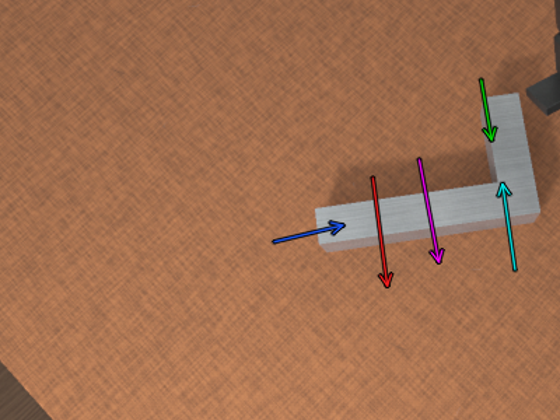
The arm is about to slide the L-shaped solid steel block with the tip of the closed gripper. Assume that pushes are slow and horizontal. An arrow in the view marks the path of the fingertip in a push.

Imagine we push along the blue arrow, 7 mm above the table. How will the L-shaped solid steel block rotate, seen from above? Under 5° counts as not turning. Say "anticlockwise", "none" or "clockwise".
none
